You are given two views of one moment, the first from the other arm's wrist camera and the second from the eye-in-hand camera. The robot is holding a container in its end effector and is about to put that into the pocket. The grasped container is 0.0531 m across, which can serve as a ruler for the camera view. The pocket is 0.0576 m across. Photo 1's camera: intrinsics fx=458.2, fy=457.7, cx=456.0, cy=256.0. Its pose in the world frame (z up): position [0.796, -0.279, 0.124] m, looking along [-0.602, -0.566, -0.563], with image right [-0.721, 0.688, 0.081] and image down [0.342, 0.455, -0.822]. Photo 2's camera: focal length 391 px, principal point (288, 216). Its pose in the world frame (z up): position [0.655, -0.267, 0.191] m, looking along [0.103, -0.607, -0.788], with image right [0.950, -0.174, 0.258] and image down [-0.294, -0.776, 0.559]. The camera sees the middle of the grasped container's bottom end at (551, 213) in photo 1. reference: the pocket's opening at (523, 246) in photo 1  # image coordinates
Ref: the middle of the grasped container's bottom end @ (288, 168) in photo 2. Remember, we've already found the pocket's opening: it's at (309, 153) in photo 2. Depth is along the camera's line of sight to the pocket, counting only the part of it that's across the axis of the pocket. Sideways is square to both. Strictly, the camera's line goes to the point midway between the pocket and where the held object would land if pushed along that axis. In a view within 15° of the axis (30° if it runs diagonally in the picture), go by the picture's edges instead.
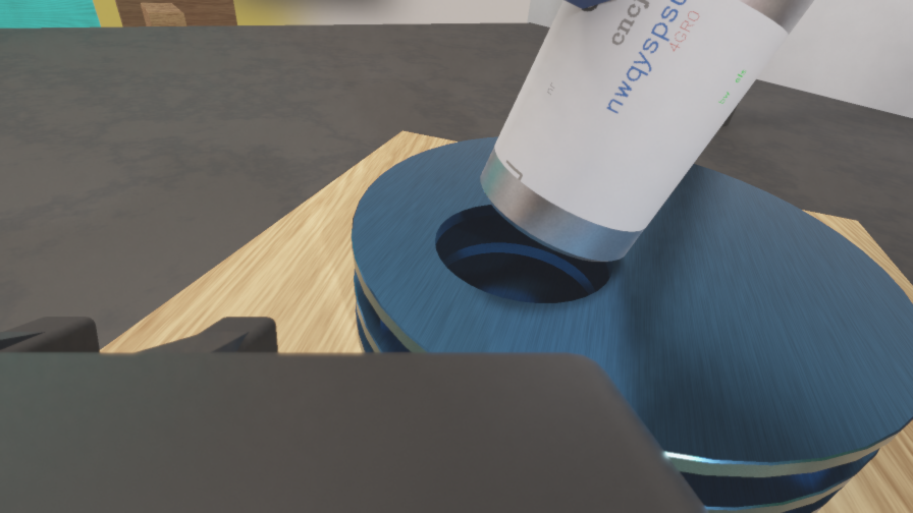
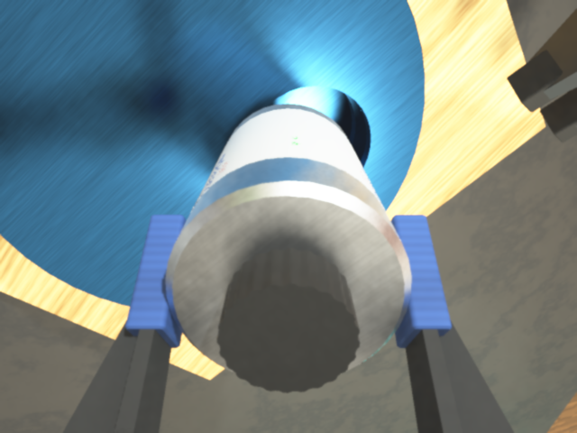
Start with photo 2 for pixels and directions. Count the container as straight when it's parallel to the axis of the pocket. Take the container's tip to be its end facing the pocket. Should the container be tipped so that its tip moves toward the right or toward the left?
Its tip should move toward the left.
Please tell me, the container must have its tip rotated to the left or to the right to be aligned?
To the left.
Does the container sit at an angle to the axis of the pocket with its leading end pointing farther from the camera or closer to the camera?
farther
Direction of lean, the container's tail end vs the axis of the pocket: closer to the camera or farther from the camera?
closer
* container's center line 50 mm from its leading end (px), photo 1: (640, 64)
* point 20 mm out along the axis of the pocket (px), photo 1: (533, 190)
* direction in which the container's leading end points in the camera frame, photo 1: [-0.38, 0.77, 0.52]
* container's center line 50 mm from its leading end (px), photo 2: (288, 224)
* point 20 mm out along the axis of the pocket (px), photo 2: (324, 175)
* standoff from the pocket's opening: 9 mm
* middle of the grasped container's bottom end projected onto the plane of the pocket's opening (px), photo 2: (283, 159)
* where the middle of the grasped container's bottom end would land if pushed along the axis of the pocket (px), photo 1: (546, 235)
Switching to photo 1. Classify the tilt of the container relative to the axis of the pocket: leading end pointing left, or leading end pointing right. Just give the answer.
left
